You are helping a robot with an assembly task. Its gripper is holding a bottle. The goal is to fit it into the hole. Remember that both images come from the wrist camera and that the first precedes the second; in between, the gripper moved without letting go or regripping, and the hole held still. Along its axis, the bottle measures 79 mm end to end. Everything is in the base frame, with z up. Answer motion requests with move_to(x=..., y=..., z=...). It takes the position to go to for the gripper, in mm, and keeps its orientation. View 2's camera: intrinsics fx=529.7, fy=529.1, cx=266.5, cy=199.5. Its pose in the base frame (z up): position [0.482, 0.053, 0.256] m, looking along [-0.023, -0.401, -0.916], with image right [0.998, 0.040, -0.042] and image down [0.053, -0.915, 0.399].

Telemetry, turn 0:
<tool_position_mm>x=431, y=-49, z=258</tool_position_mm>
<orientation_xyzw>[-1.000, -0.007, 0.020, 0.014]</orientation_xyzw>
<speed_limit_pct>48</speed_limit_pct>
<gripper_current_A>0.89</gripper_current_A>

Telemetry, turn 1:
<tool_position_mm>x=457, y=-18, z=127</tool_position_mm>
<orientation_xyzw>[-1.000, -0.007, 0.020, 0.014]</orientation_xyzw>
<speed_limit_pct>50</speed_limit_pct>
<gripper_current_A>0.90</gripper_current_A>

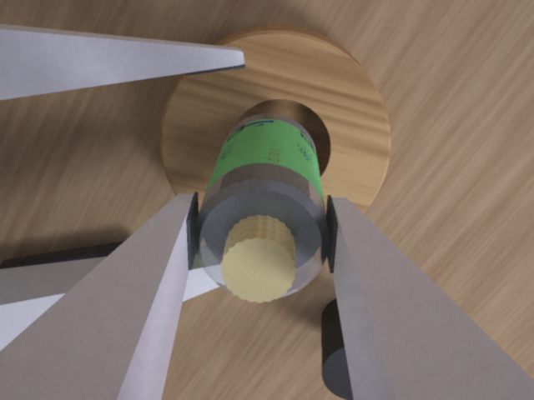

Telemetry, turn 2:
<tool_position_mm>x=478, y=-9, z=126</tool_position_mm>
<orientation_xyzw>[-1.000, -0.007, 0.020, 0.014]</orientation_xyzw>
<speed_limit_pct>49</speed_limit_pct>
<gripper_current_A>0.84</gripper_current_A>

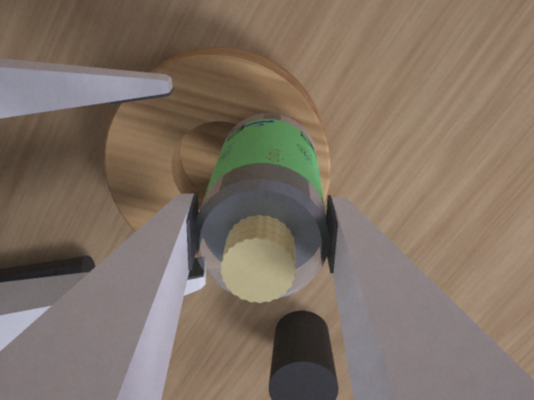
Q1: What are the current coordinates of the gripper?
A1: x=478, y=-9, z=126

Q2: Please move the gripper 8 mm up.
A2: move_to(x=478, y=-9, z=134)

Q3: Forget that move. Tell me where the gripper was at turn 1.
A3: x=457, y=-18, z=127
